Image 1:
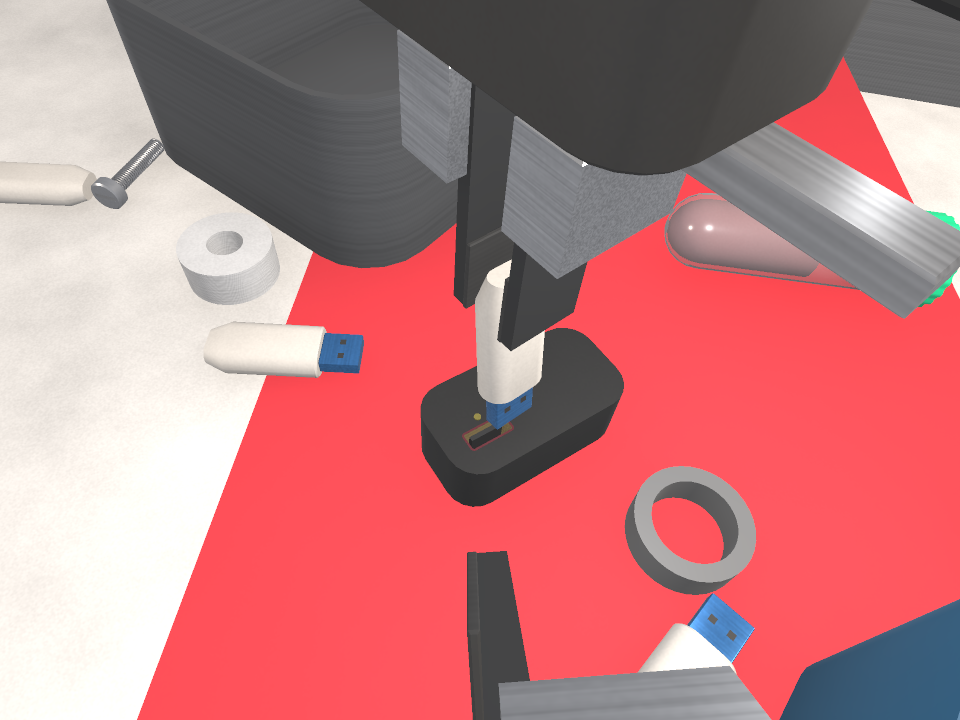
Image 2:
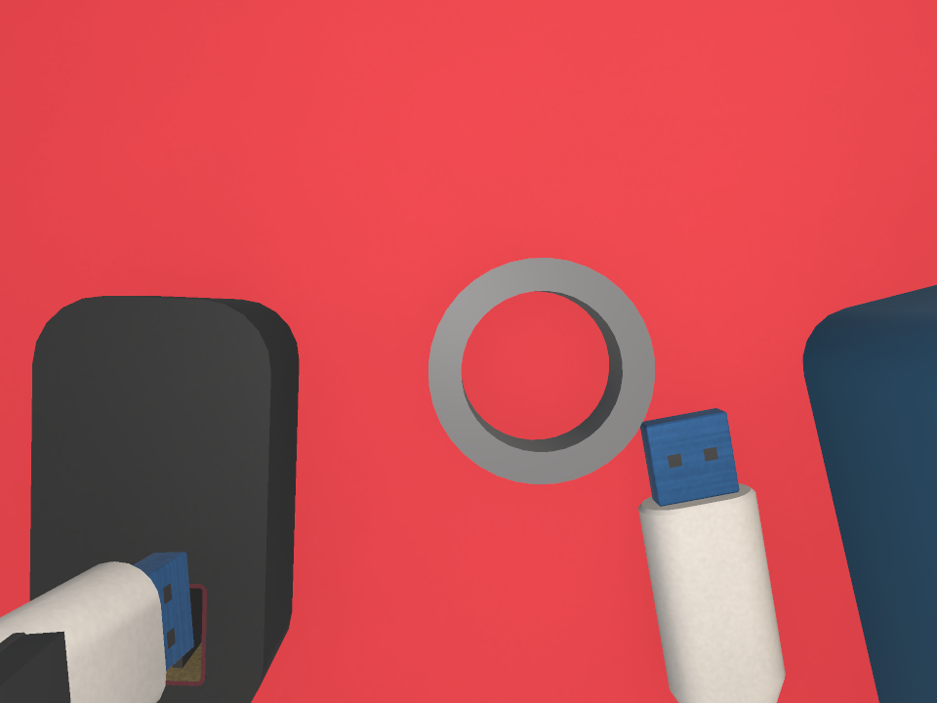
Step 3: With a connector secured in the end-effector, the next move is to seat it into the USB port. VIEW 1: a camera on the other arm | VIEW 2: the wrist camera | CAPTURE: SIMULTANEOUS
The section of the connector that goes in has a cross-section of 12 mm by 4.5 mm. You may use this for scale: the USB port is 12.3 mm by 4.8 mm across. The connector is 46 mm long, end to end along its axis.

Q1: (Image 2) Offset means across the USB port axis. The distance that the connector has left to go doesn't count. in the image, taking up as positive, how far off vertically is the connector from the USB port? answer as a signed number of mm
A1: +6.1 mm

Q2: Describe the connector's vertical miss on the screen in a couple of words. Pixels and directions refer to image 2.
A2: Too far up
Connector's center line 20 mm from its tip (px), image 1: (510, 359)
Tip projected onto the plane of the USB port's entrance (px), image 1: (507, 421)

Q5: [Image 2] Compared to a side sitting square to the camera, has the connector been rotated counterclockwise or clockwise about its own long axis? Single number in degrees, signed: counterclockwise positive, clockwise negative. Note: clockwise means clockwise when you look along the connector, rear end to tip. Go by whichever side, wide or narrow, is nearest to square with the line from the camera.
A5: -32.8
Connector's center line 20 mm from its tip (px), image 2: (80, 668)

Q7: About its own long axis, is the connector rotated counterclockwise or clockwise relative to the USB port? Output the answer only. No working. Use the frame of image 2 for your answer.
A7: Counterclockwise

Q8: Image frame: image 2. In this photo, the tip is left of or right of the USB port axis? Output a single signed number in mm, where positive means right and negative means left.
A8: 0.4
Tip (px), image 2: (174, 599)
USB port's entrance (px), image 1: (488, 431)

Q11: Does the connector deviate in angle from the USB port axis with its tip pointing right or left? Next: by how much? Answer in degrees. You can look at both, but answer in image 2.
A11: Right, 8.4°

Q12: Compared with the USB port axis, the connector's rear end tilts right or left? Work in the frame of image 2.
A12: Left
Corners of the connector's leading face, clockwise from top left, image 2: (153, 552), (187, 551), (195, 646), (160, 647)
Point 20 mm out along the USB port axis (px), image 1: (494, 389)
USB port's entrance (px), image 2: (183, 634)
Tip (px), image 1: (509, 413)
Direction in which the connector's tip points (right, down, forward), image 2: [0.12, -0.05, 0.99]
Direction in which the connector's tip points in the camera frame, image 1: [0.02, 0.69, 0.72]
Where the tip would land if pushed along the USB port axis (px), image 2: (184, 587)
